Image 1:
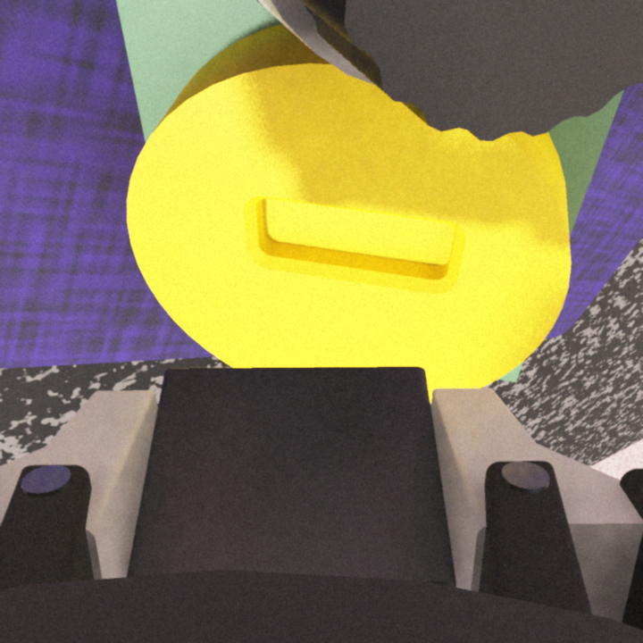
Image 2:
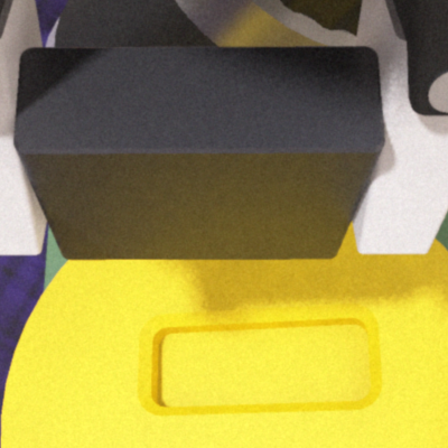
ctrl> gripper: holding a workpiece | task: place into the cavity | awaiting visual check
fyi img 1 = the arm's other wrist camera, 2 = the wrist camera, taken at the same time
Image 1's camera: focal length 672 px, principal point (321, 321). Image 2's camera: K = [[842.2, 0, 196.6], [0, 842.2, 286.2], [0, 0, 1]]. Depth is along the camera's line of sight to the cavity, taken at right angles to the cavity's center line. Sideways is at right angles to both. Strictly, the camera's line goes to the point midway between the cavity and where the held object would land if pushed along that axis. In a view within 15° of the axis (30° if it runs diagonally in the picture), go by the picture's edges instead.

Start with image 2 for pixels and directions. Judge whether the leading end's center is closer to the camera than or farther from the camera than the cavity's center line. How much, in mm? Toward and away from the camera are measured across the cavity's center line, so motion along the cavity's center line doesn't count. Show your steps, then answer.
Image 2: leading end at (199, 218), cavity at (255, 359)
Image 1: leading end at (296, 391), cavity at (350, 246)
Let g be the gap along the axis, d the offset away from image 2's camera, and s the offset to the right in image 2
s ≈ 3.2 mm
In image 2 it looks 20.0 mm out along the axis: 0.28 g + 0.96 d - 0.04 s = 20.0
In image 1 it looks 22.2 mm out along the axis: 0.66 g - 0.6 d - 0.44 s = 22.2
Solving: g = 43.3 mm, d = 8.3 mm
Final answer: Farther, 8.3 mm

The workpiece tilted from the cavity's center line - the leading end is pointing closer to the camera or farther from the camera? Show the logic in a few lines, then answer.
Leading end at (199, 218)
30 mm back along its center line: (199, 98)
If it were straight, that would be at (136, 99)
The difference has a component of 26.6 px closer to the camera
At about 8.38 px/mm, that's 26.6 / 8.38 = 3.2 mm
Its back end leans asin(3.2 / 30) = 6° that way, so its leading end points farther from the camera
Final answer: Farther

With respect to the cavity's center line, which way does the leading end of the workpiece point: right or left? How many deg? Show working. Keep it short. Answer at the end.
Leading end at (199, 218)
30 mm back along its center line: (199, 98)
If it were straight, that would be at (136, 99)
The difference has a component of 54.3 px right
At about 9.98 px/mm, that's 54.3 / 9.98 = 5.4 mm
Its back end leans asin(5.4 / 30) = 10° that way, so its leading end points left
Final answer: Left, 10 degrees
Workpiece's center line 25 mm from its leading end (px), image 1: (293, 560)
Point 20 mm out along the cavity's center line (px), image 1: (331, 319)
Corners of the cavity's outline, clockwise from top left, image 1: (252, 202), (457, 231), (445, 288), (256, 260)
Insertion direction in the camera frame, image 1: [0.20, -0.72, 0.67]
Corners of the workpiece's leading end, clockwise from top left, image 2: (65, 177), (333, 176), (338, 260), (60, 261)
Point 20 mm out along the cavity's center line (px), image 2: (236, 328)
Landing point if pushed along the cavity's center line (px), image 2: (249, 313)
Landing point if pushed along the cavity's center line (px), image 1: (347, 210)

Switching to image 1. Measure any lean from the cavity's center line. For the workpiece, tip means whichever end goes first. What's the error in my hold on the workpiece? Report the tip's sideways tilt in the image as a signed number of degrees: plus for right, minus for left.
-12°

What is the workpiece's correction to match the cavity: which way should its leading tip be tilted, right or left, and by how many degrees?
Right, 12 degrees
